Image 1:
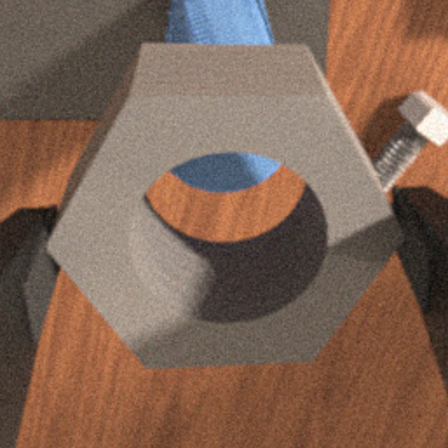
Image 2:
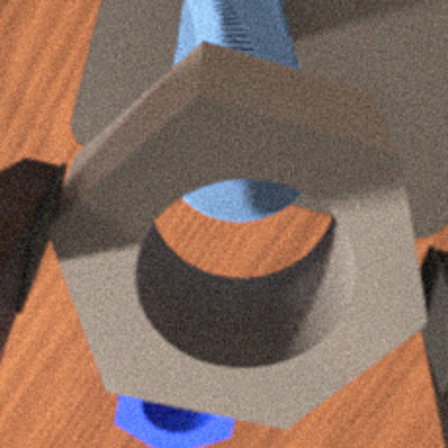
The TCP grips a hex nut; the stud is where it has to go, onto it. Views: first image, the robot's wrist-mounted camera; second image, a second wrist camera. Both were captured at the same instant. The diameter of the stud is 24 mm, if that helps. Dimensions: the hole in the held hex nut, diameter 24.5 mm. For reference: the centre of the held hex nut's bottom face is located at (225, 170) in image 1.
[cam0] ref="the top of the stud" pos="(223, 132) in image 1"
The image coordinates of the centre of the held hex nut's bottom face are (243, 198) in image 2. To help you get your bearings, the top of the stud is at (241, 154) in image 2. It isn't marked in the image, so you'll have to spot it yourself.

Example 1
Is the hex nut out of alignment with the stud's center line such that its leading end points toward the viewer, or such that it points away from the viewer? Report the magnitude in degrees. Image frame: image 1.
0°

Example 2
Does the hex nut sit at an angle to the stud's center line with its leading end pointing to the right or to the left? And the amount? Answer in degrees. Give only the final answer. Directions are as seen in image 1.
0°
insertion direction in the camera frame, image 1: [-0.10, -0.43, 0.90]
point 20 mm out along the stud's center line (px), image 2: (244, 217)
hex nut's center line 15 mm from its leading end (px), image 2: (245, 254)
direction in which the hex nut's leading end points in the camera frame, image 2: [-0.10, -0.42, 0.90]
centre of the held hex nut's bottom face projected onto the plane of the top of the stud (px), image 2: (241, 155)
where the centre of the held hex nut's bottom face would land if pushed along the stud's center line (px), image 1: (223, 131)

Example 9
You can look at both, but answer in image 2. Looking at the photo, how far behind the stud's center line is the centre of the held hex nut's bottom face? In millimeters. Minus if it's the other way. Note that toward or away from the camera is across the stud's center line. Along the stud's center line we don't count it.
0.1

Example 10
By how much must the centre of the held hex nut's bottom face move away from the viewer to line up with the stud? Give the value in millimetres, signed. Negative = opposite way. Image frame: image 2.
-0.1
